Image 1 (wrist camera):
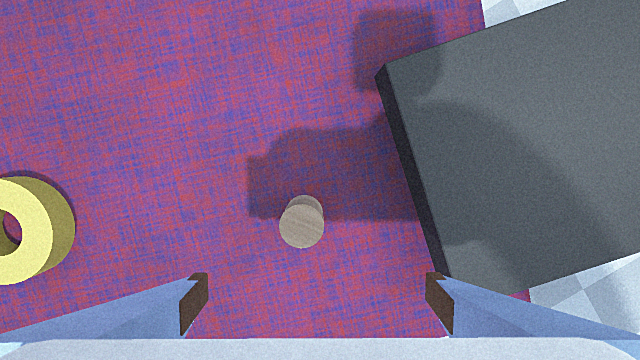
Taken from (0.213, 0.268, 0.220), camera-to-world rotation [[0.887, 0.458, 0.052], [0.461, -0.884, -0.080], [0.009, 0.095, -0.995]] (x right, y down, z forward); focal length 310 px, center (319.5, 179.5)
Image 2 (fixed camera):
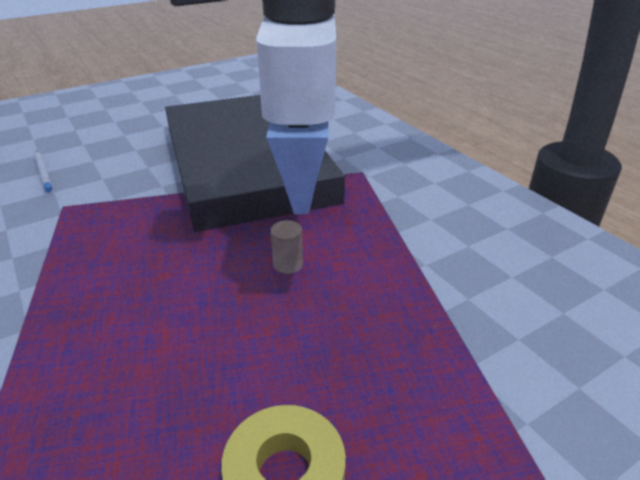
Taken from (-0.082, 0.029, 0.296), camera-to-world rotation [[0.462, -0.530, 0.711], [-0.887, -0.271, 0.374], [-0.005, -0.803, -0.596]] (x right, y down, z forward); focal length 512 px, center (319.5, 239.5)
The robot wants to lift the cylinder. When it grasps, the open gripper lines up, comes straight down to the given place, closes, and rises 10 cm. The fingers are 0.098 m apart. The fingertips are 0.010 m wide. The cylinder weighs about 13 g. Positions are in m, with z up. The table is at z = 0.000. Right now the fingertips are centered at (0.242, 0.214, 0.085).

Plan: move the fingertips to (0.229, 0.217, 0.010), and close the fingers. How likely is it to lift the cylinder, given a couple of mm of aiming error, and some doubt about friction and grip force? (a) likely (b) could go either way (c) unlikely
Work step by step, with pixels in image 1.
Open fingertips: (232, 227) and (373, 227)
Their height above the table: 0.010 m
Way in: clear.
The fingers overlap it by 0.029 m from their tips.
Width at the pads: 0.026 m
Once gripped, the pads press on it about 10° from head-on.
Weight: about 13 g
Center of mass: (303, 219), 0.008 m horizontally from the middle of where it's gripped
The pads can hold that.
Answer: a

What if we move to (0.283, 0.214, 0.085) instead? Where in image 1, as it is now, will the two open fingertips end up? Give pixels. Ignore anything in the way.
(290, 326) and (502, 325)

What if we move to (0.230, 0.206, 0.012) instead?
(225, 242) and (367, 242)

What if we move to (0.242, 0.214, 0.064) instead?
(224, 269) and (412, 269)
